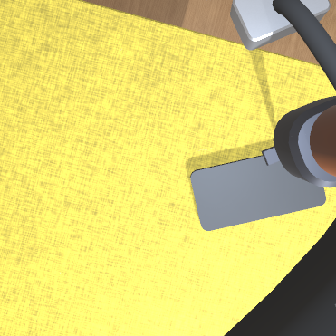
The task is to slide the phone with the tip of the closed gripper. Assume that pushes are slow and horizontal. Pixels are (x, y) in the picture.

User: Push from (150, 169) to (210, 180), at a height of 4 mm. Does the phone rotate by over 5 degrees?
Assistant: No

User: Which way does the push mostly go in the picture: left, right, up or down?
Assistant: right
